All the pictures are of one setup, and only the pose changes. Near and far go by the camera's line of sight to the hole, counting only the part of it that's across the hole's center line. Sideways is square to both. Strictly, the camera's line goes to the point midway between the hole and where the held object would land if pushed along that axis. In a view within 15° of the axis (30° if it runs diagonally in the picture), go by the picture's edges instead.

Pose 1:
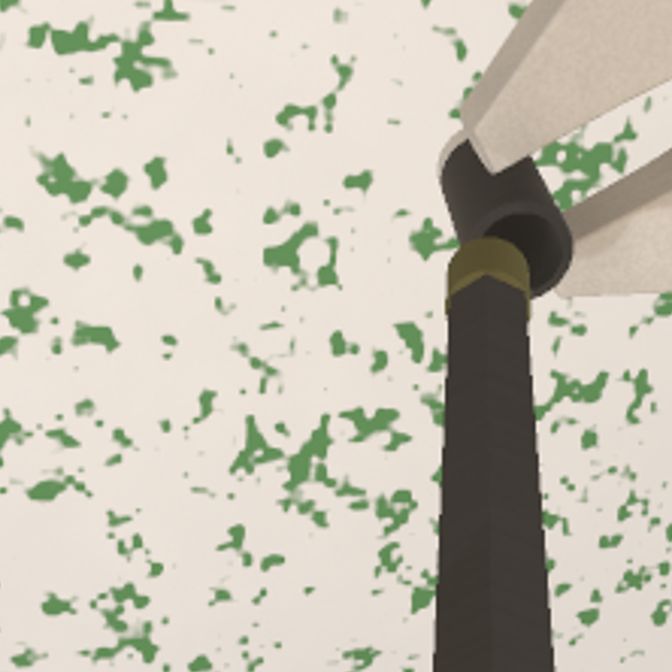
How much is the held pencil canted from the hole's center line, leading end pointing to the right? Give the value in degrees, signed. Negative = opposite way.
7
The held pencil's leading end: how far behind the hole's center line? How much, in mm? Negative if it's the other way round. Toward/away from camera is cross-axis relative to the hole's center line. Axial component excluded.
-4.1
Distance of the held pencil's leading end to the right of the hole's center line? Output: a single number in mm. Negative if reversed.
-4.9
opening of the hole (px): [519, 253]
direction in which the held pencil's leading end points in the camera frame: [0.05, -0.47, 0.88]

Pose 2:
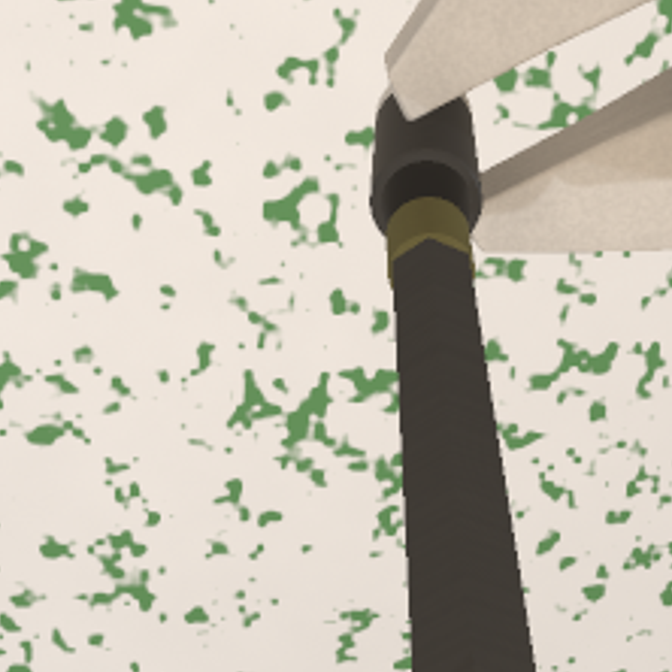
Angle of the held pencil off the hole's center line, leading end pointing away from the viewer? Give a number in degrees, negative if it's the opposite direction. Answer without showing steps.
-2
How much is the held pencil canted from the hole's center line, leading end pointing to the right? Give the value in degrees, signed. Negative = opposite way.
-2
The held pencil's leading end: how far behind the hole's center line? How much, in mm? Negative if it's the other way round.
0.0
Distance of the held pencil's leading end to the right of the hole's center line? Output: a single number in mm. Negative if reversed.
0.0
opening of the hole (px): [426, 203]
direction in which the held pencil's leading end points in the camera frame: [-0.03, -0.53, 0.85]

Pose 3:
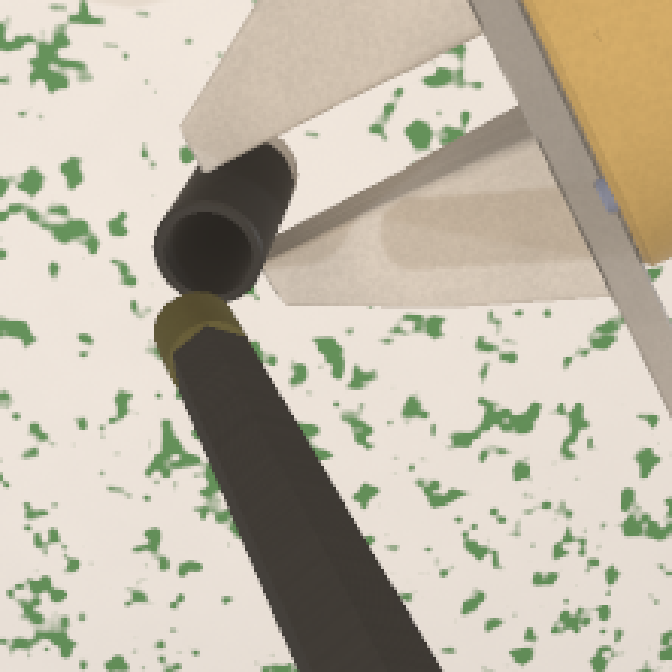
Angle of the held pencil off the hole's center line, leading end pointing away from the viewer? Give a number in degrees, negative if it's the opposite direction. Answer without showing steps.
13
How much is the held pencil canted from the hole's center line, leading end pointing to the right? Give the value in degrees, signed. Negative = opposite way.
-19
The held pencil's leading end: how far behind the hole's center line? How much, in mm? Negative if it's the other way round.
4.4
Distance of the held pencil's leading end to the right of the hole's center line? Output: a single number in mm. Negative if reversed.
2.5
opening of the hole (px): [208, 254]
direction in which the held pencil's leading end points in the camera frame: [-0.33, -0.39, 0.86]

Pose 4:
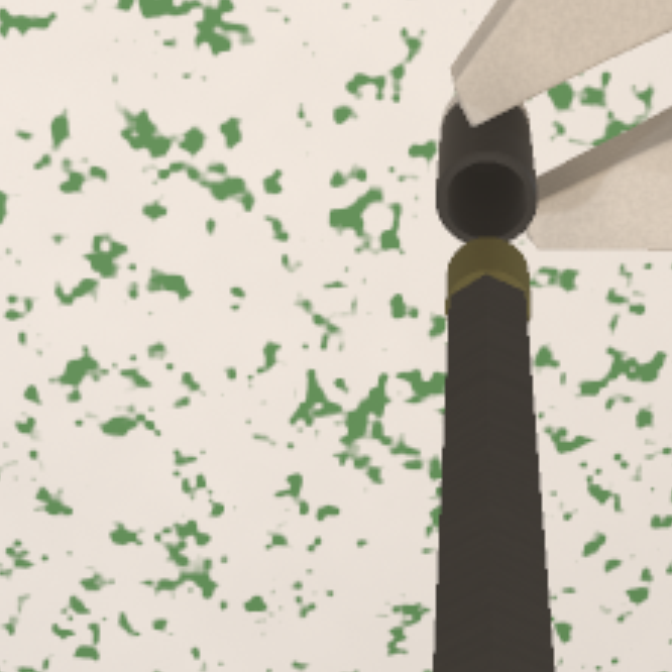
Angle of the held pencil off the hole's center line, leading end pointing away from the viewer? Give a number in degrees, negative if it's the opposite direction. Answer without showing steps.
0
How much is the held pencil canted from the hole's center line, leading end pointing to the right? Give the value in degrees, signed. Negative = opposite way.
0
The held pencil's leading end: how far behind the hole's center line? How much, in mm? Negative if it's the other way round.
0.0
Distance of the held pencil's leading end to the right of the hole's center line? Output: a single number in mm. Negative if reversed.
0.0
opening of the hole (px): [486, 200]
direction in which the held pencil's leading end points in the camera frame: [0.05, -0.47, 0.88]

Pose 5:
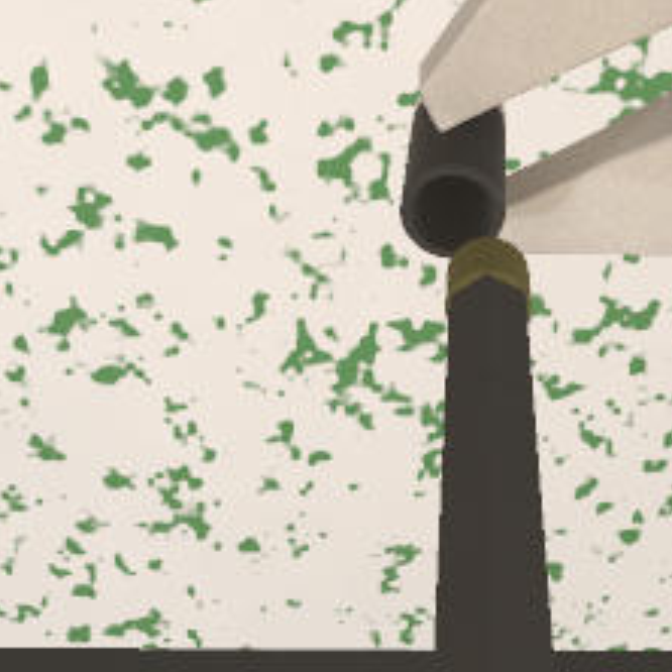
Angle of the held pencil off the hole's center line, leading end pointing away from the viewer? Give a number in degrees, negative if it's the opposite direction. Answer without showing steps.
5
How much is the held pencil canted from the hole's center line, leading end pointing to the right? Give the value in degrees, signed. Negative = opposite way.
-1
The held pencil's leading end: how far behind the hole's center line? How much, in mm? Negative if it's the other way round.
-1.8
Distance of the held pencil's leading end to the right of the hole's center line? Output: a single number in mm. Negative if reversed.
5.2
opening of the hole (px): [452, 213]
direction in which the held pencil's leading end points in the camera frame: [0.05, -0.47, 0.88]

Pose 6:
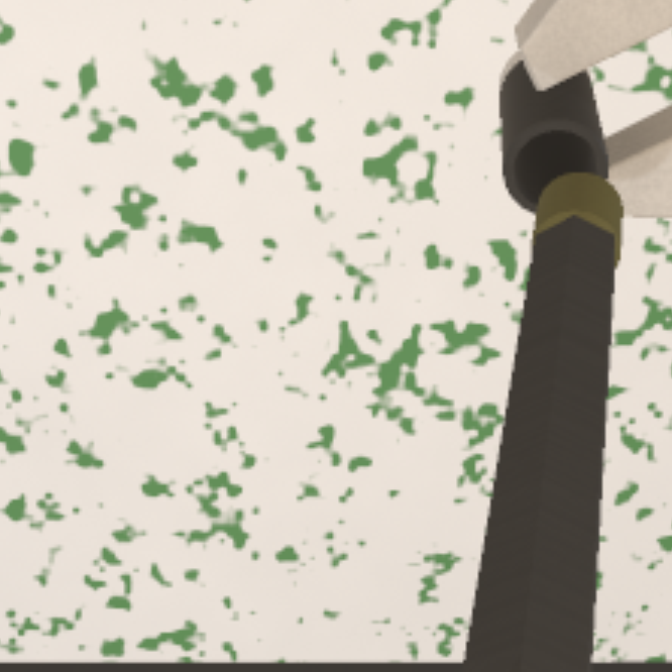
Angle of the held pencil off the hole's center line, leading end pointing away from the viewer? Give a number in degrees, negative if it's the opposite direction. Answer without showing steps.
-1
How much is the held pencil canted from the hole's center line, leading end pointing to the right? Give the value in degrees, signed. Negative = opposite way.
7
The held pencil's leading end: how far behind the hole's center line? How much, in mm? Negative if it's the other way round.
-4.6
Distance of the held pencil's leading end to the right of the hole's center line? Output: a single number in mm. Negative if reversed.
2.5
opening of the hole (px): [555, 170]
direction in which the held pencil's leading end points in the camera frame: [0.16, -0.56, 0.81]

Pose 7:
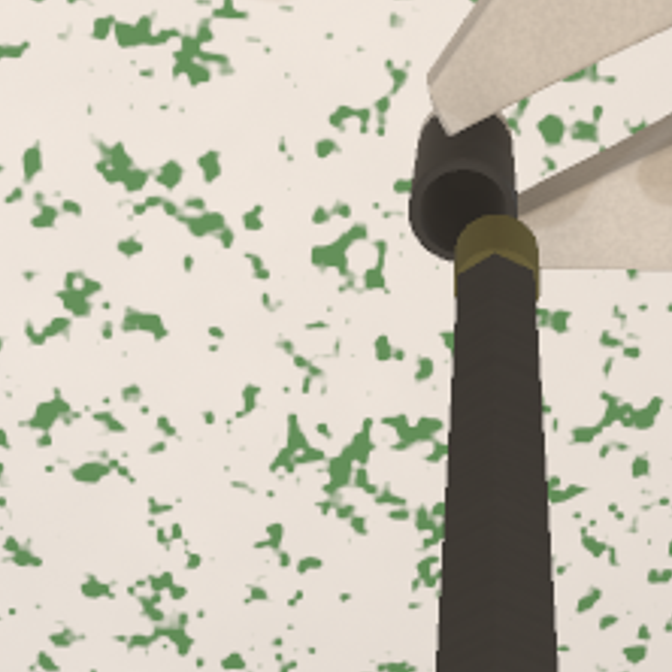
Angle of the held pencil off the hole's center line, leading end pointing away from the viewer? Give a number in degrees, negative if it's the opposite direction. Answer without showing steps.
-5
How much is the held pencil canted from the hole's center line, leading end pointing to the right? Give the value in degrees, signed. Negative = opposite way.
1
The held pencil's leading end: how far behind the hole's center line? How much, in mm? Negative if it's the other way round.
0.8
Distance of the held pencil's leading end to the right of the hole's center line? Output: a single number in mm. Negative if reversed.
4.5
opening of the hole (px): [463, 212]
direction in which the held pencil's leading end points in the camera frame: [0.06, -0.50, 0.86]

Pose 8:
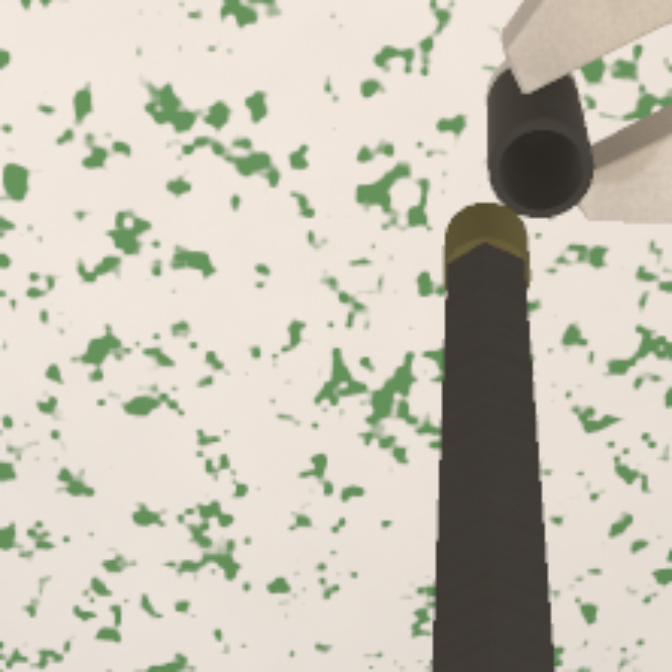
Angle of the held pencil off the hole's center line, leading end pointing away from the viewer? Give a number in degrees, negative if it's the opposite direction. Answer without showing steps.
-2
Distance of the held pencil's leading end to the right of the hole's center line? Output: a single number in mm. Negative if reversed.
-8.0
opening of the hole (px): [541, 170]
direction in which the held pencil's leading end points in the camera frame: [0.04, -0.52, 0.85]
